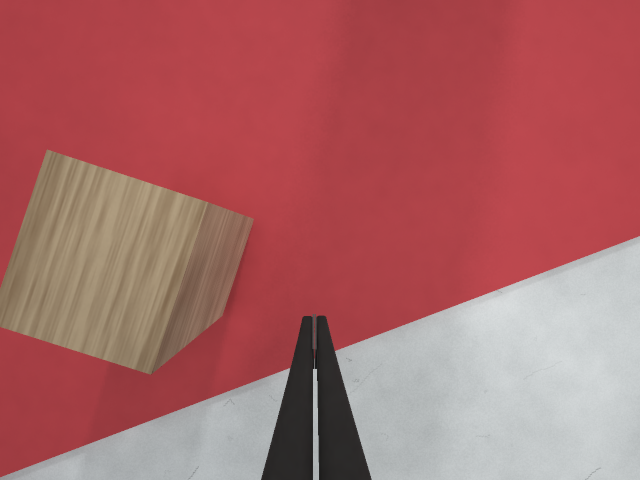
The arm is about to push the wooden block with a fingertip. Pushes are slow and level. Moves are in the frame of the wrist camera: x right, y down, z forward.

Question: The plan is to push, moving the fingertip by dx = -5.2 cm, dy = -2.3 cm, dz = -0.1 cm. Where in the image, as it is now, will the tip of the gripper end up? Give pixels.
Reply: [180, 263]

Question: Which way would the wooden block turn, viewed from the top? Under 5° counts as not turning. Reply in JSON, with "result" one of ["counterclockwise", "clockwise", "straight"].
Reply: {"result": "straight"}
